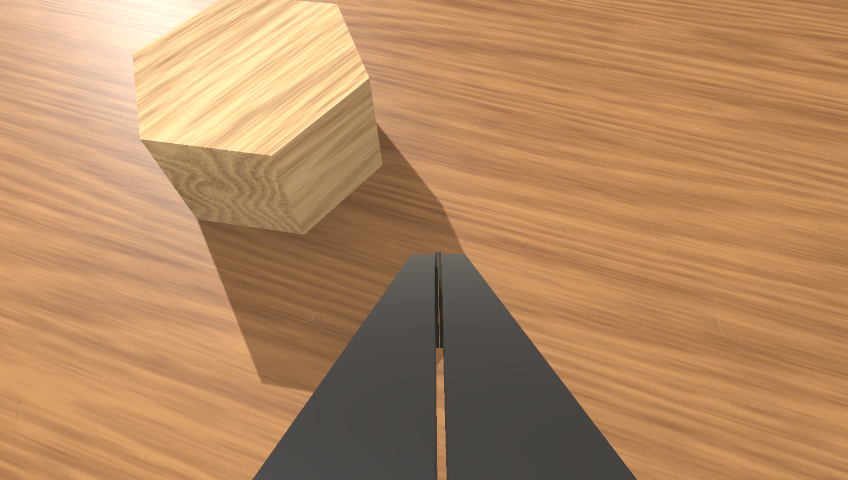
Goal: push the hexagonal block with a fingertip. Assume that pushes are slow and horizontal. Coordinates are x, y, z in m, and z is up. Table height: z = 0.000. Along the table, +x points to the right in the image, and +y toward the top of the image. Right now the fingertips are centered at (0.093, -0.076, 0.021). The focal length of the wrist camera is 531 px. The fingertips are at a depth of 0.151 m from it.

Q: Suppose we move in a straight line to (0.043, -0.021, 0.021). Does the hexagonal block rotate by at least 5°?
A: No

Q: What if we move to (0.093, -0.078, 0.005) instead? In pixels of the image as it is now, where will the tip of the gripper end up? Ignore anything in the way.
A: (438, 301)
